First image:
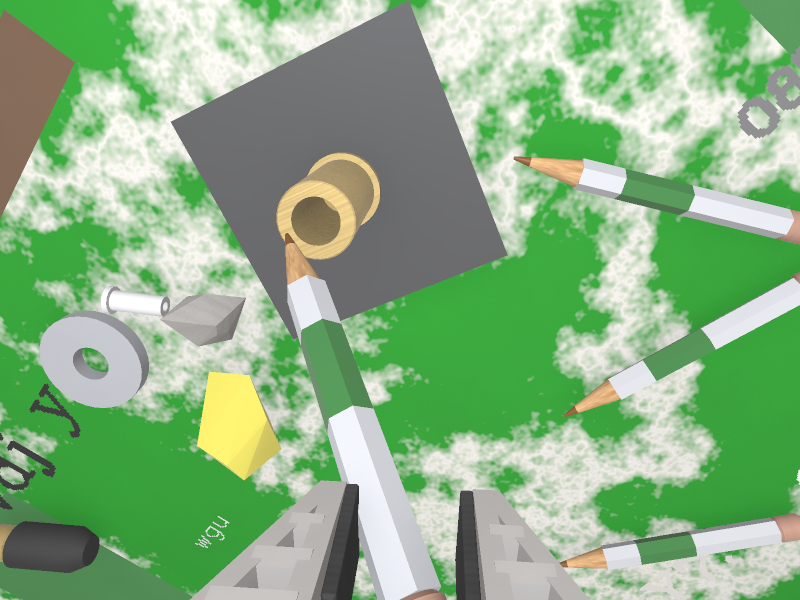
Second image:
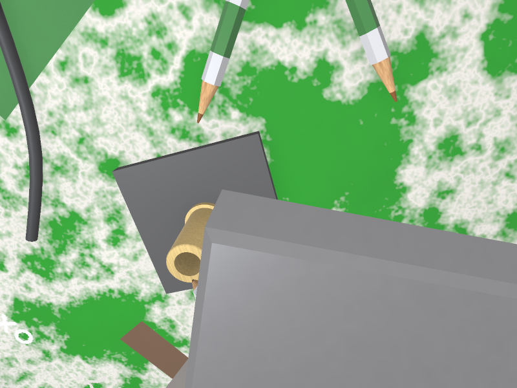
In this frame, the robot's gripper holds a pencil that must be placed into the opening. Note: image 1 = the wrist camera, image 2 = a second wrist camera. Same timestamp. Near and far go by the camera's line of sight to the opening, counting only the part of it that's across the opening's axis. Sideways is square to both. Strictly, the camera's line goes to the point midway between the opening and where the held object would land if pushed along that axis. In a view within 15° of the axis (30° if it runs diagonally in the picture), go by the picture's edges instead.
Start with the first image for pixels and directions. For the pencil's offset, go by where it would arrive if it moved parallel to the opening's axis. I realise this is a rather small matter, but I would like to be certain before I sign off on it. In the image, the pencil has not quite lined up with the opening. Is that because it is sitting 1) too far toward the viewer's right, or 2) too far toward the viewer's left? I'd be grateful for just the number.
2

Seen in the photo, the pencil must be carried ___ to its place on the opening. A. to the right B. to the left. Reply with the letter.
A

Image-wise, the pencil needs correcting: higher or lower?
Higher

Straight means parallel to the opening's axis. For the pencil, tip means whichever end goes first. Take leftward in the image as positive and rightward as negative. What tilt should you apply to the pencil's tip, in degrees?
-23°

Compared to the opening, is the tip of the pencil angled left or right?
Left.

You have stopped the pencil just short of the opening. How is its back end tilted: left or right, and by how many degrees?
Right, 23°

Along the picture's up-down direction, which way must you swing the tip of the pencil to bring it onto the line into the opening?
Downward

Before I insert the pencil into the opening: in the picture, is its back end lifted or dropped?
Dropped

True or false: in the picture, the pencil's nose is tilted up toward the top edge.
True
